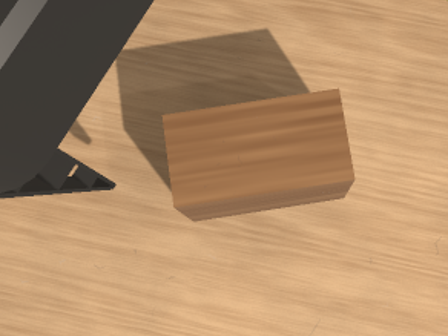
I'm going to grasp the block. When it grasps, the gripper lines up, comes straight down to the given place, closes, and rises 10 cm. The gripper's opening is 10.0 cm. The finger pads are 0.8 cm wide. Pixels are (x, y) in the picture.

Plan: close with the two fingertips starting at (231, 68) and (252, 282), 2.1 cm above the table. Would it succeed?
Yes.
